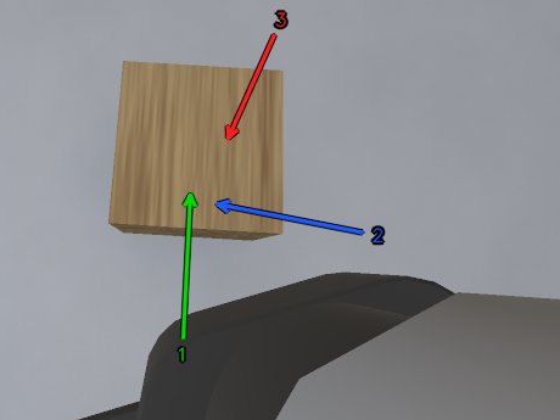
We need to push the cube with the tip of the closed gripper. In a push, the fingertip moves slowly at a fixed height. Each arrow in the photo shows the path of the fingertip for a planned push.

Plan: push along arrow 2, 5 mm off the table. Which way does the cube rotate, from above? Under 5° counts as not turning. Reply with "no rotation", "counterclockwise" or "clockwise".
clockwise
